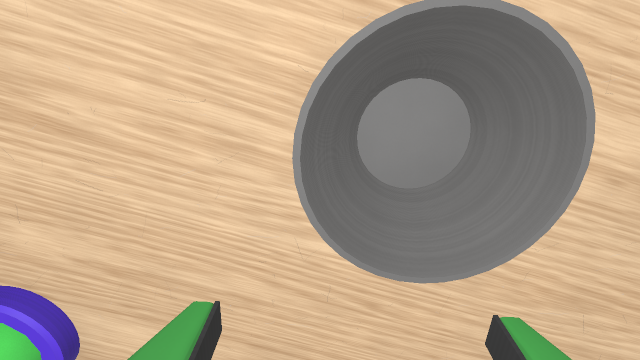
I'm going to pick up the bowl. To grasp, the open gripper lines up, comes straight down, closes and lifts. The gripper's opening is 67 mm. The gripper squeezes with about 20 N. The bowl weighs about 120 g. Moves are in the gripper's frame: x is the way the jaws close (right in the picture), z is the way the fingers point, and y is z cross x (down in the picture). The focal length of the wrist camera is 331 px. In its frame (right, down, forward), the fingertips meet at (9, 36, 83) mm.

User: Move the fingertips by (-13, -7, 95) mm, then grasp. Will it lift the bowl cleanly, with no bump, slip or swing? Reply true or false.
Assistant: false

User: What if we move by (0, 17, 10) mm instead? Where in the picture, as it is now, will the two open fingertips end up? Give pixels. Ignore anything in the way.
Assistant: (235, 334) and (459, 345)

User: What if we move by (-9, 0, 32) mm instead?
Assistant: (223, 245) and (420, 255)

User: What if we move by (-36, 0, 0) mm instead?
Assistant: (80, 308) and (346, 321)

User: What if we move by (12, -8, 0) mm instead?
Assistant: (268, 291) and (545, 305)

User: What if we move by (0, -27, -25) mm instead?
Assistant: (161, 297) and (603, 319)
